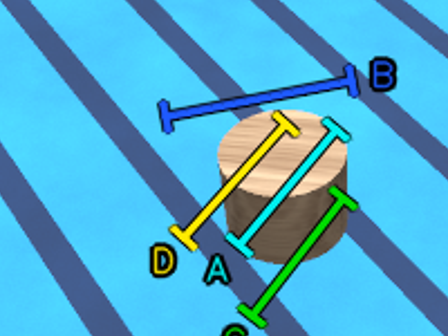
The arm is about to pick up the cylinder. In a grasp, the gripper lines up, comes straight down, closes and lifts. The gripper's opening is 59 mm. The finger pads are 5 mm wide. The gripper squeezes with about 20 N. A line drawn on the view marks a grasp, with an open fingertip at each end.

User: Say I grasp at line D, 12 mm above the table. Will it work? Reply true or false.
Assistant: false
